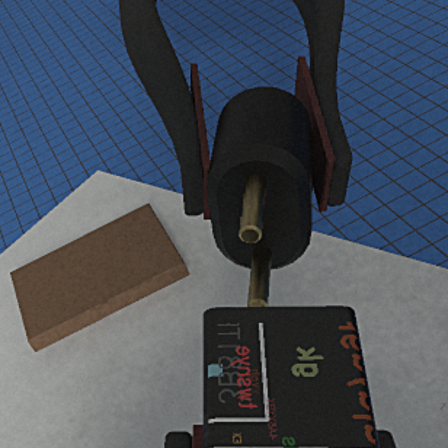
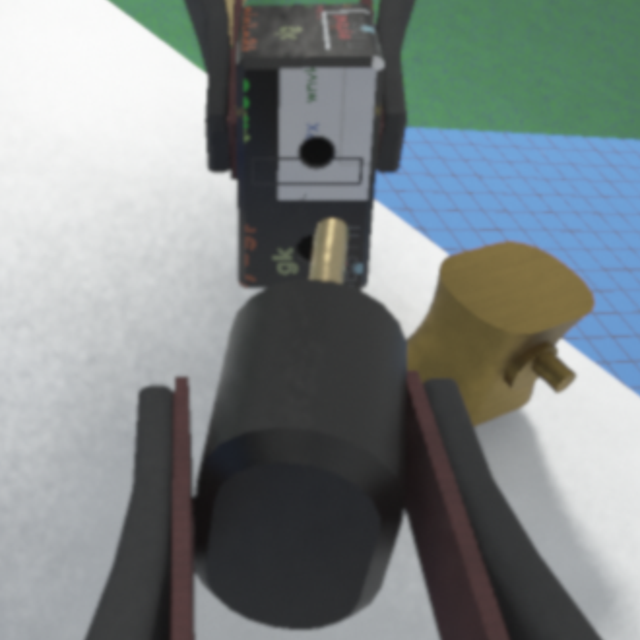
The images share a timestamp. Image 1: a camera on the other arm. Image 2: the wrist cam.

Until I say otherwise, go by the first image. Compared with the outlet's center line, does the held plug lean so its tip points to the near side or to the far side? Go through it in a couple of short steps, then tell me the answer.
Tip at (253, 273)
30 mm back along its center line: (262, 187)
If it were straight, that would be at (247, 179)
The difference has a component of 8.4 px to the far side
At about 3.51 px/mm, that's 8.4 / 3.51 = 2.4 mm
Its back end leans asin(2.4 / 30) = 5° that way, so its tip points to the near side
So: near side
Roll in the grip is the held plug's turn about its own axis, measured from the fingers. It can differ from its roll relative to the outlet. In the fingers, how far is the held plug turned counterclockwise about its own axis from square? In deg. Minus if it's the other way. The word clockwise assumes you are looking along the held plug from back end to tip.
-6
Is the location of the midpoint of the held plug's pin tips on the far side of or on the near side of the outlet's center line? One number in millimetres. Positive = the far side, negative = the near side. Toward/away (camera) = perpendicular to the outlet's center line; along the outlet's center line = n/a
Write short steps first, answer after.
The first image: tip at (253, 273), outlet at (260, 398)
The second image: tip at (322, 282), outlet at (314, 202)
Let g be the gap along the axis, d the offset away from the first image's camera, and s the offset to the right in the first image
s ≈ 0.3 mm
In the first image it looks 24.9 mm out along the axis: 0.82 g - 0.58 d = 24.9
In the second image it looks 11.5 mm out along the axis: 0.5 g + 0.85 d - 0.15 s = 11.5
Solving: g = 28.2 mm, d = -3.0 mm
So: -3.0
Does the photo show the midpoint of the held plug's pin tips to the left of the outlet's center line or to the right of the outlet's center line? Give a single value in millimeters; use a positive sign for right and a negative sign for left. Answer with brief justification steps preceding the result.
Tip at (253, 273), outlet at (260, 398)
Gap along the axis ≈ 28.4 mm
Pushed straight in, it lands at (261, 388)
Its miss has a component of 1.7 px right
Scale that way ≈ 5.68 px/mm
Offset = 1.7 / 5.68 = 0.3 mm
So: 0.3
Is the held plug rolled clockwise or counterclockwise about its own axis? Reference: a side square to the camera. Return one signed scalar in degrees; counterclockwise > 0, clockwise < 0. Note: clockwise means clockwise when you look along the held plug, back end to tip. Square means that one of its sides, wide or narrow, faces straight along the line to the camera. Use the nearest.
-9
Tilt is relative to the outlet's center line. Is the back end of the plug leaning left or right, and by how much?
Right, 6°
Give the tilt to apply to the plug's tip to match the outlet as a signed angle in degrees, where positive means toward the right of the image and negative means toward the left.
+6°
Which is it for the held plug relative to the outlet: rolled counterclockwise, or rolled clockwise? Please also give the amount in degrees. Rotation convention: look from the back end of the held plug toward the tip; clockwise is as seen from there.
7° clockwise
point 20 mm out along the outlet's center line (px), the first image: (255, 314)
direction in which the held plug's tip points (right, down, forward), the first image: [-0.13, 0.71, -0.69]
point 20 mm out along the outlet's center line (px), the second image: (319, 267)
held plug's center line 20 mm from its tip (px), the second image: (310, 377)
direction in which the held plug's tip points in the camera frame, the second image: [0.21, -0.59, 0.78]
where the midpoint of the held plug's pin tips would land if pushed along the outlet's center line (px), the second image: (315, 186)
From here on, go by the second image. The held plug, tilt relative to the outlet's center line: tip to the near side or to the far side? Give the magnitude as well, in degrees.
3° to the near side
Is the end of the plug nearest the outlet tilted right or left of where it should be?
right
